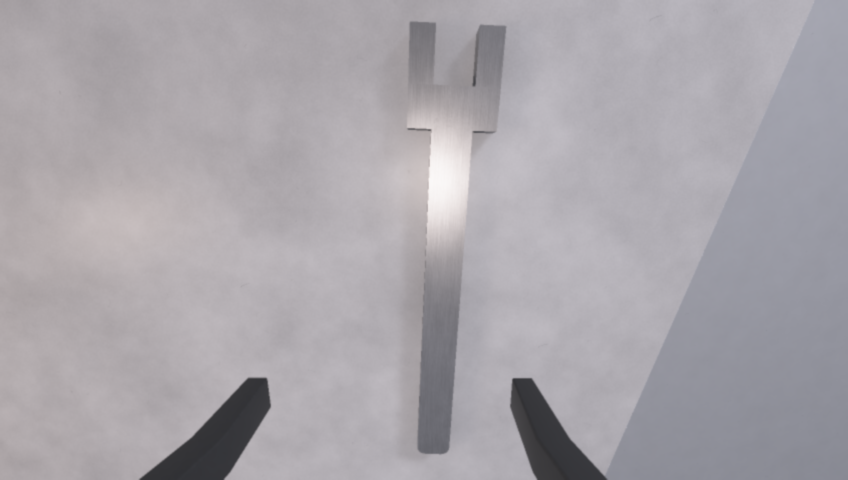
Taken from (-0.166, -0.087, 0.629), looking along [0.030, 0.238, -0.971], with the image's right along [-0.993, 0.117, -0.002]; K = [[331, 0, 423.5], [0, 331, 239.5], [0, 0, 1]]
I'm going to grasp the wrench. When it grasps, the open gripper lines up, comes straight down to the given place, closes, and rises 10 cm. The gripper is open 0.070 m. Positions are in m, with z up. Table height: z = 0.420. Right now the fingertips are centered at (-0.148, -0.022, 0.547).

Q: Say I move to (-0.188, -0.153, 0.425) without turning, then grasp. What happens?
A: It swings in the fingers, since they grip too far from its center of mass.

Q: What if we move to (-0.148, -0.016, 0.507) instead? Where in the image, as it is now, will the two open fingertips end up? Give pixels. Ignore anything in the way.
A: (317, 339) and (487, 339)

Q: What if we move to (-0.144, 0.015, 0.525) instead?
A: (305, 437) and (489, 437)

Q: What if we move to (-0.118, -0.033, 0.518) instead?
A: (217, 321) and (407, 321)

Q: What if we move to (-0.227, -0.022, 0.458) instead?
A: (485, 266) and (614, 266)

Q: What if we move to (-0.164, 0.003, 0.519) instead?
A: (355, 395) and (536, 395)

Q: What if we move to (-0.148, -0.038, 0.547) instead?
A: (256, 343) and (507, 344)
